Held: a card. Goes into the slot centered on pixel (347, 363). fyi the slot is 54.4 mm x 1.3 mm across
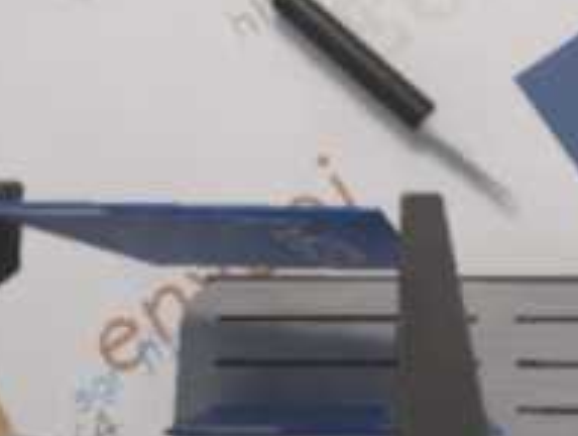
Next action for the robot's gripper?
Swing the card's tail end 5 degrees right and 2 degrees down in the image, pivoting on its leading end. Move the card 11 mm right and 19 mm down in the image. Then slide it straight in.
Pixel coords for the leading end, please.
(289, 266)
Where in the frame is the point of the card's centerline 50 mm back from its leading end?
(232, 238)
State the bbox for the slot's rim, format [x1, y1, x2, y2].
[219, 359, 474, 367]
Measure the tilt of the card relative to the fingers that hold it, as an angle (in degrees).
20 degrees
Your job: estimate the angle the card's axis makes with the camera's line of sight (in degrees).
12 degrees
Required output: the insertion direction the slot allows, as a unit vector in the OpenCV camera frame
[-0.01, 0.31, 0.95]
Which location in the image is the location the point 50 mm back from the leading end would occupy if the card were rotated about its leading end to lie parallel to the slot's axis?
(260, 251)
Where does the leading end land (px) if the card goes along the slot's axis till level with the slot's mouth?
(295, 269)
